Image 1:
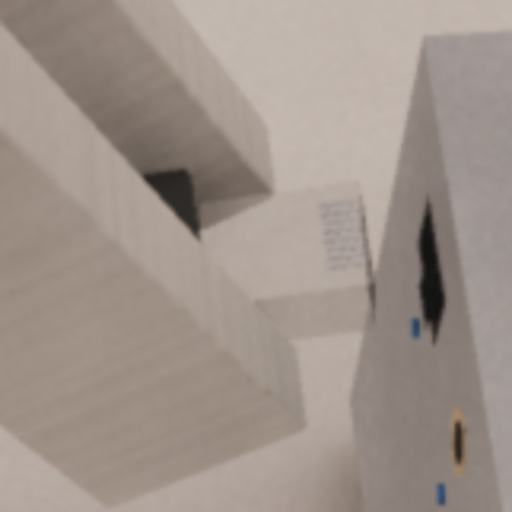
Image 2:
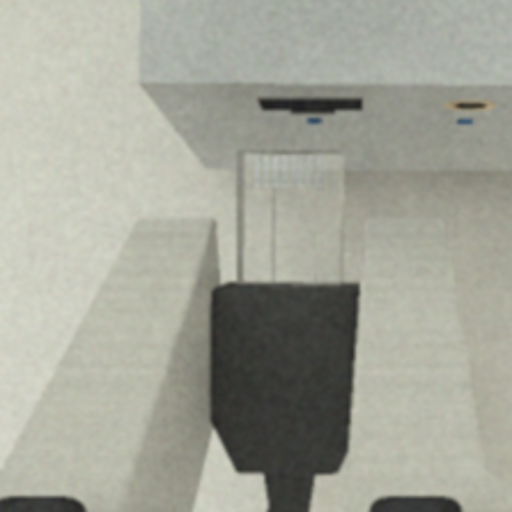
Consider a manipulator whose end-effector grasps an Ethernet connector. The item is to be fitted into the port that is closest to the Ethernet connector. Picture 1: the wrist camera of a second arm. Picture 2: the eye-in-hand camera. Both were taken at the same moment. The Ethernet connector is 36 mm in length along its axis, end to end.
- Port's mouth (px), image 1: [431, 271]
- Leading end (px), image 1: [367, 255]
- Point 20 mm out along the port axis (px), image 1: [210, 284]
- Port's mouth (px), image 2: [311, 104]
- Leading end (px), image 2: [291, 152]
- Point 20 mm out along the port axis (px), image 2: [309, 279]
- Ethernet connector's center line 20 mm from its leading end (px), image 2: [290, 328]
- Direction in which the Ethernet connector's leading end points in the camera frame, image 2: [0.01, -1.00, -0.02]
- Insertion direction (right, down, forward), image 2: [0.00, -0.99, 0.11]
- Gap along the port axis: 5.5 mm
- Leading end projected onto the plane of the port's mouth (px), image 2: [292, 104]
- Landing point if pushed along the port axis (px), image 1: [428, 251]
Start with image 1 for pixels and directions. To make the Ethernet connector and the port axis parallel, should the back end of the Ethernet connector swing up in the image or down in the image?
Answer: Up
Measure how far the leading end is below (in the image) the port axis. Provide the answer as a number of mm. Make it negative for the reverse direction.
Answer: -1.8
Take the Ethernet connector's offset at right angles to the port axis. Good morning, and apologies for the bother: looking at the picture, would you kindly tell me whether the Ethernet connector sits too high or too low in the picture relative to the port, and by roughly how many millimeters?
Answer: Too high, by 1.8 mm
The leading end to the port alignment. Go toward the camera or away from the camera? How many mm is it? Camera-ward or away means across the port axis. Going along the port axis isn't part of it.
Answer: Toward, 1.2 mm
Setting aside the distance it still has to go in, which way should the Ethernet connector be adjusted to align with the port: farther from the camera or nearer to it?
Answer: Nearer
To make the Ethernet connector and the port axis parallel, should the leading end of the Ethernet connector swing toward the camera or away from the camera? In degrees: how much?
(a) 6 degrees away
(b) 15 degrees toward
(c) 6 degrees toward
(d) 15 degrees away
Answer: a
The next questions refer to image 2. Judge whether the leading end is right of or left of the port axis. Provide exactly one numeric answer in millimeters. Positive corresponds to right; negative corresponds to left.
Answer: -2.1
